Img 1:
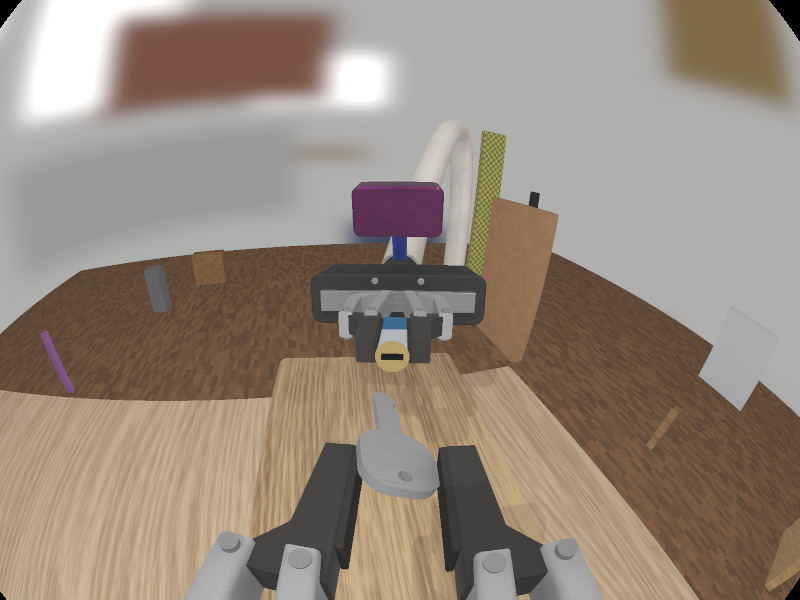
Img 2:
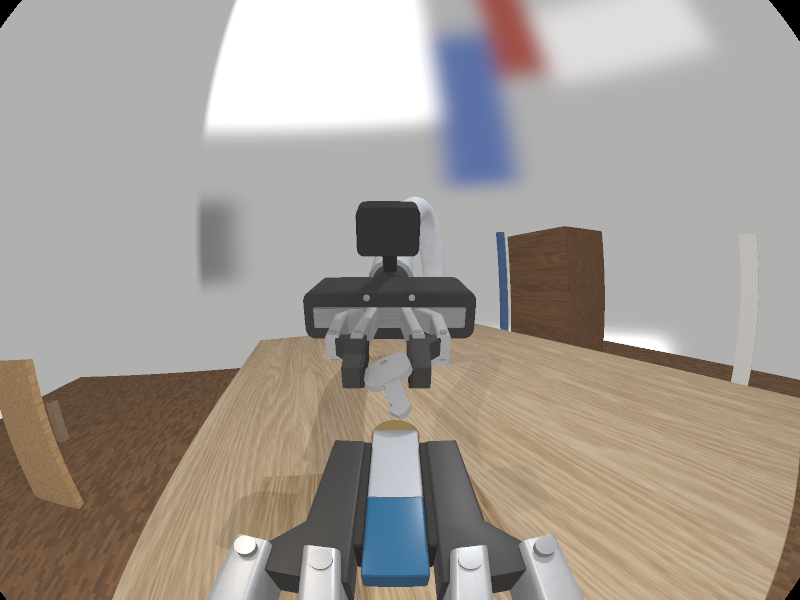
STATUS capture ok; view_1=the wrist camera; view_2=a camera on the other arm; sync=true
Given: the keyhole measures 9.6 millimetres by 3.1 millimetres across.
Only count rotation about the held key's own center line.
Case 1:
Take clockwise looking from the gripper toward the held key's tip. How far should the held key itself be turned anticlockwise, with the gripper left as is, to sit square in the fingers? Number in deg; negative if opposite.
24
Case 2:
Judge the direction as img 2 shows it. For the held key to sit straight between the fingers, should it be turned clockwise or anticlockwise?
clockwise
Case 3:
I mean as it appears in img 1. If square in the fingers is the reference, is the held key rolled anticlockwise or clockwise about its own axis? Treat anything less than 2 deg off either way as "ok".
clockwise
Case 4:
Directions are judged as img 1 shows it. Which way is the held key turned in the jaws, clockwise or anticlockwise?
clockwise
